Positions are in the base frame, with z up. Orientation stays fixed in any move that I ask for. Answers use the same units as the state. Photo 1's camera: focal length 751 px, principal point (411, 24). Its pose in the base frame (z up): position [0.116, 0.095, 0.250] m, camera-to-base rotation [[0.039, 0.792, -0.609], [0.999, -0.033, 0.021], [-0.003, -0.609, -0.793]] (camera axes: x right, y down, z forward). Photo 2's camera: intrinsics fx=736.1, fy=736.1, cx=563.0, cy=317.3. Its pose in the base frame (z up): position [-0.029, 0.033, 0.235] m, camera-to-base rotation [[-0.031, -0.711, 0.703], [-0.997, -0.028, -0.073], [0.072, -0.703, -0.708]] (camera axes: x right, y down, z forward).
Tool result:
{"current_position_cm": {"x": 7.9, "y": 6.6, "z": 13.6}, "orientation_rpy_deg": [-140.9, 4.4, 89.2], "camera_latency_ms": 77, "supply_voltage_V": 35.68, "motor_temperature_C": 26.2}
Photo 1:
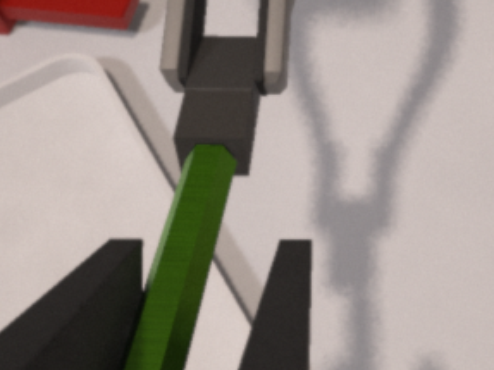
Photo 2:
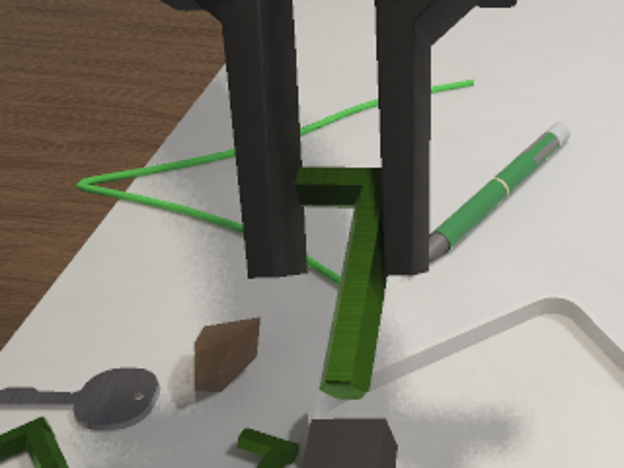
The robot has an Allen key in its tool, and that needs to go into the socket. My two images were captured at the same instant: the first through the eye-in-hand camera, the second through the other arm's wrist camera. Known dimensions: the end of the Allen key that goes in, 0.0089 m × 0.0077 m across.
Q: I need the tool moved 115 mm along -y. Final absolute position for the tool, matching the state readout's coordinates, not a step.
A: {"x": 7.9, "y": -4.9, "z": 13.6}
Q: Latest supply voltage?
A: 35.68 V
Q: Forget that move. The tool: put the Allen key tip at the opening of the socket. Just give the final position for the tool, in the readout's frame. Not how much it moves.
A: {"x": 7.5, "y": 6.4, "z": 12.9}
